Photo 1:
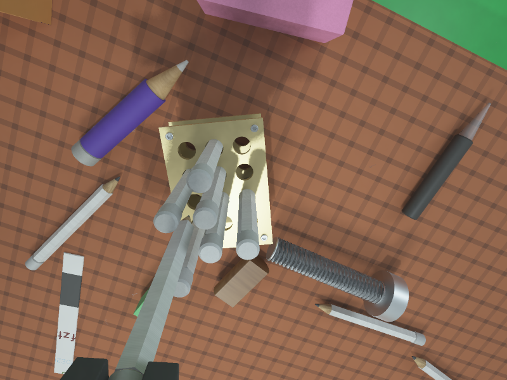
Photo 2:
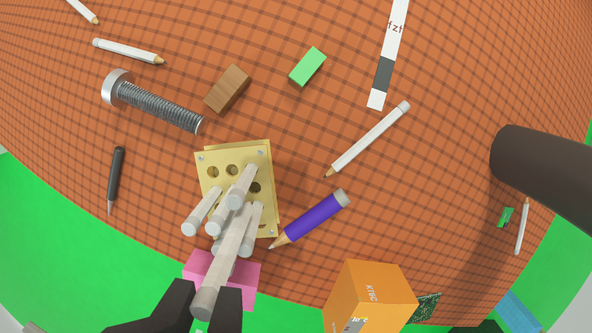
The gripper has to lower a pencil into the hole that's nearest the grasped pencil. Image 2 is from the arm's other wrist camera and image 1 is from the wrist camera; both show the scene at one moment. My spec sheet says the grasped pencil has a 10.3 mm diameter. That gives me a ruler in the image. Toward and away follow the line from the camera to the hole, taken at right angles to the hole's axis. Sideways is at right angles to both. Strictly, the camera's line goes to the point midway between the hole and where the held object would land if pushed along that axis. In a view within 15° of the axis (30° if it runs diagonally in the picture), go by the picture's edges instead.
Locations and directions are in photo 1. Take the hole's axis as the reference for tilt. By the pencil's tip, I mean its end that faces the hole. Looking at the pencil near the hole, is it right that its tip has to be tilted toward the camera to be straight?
No
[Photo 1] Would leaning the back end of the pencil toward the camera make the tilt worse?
No
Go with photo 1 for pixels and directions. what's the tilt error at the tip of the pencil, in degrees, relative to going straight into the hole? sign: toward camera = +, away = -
+2°
